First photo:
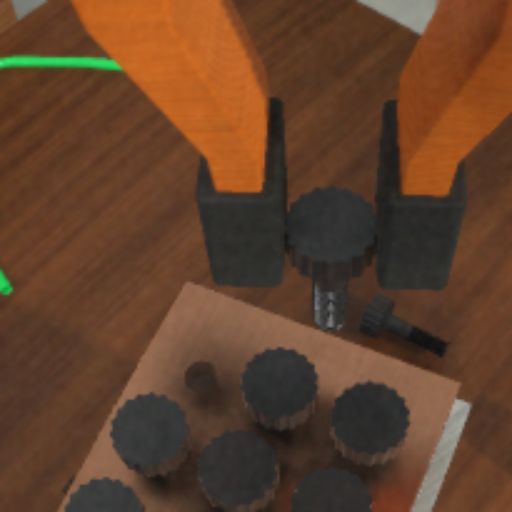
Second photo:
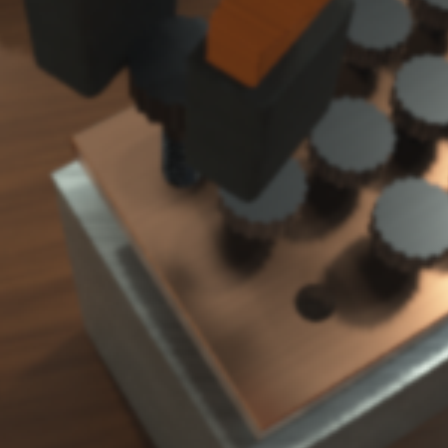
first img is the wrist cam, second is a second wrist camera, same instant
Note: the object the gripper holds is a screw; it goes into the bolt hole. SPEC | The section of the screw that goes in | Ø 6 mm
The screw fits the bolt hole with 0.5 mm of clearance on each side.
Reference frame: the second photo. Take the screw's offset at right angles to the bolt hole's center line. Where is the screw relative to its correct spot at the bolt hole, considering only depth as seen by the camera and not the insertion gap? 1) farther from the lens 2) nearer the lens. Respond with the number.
1
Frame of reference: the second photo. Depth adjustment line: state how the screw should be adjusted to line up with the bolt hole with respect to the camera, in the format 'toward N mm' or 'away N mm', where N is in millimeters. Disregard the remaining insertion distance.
toward 8.7 mm
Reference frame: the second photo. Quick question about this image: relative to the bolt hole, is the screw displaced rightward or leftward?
It's displaced leftward.
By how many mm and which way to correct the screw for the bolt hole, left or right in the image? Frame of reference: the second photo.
24.2 mm right
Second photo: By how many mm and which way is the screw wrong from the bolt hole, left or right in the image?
24.2 mm left
